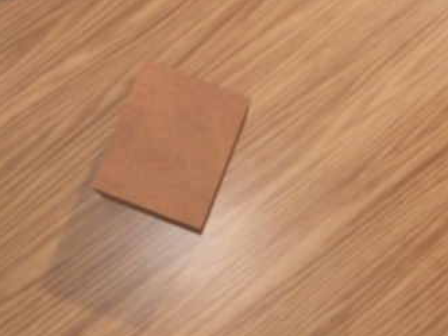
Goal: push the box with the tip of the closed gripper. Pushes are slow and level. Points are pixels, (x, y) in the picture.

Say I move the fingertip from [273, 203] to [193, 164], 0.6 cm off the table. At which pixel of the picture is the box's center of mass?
[174, 150]

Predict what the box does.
It slides along with almost no turn.
